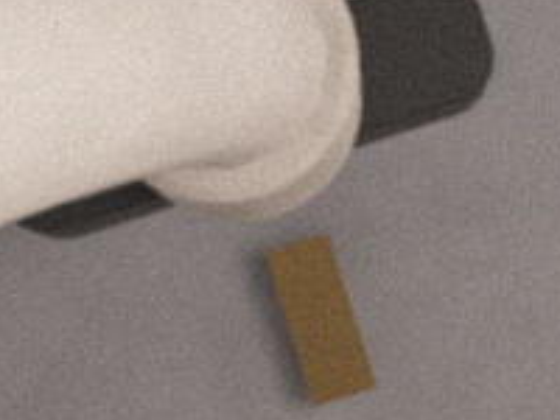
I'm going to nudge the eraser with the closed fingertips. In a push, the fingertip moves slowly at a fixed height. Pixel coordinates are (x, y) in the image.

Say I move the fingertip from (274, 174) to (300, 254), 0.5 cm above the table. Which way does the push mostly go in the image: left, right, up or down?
down

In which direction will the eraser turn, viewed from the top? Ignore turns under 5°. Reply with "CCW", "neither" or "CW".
neither
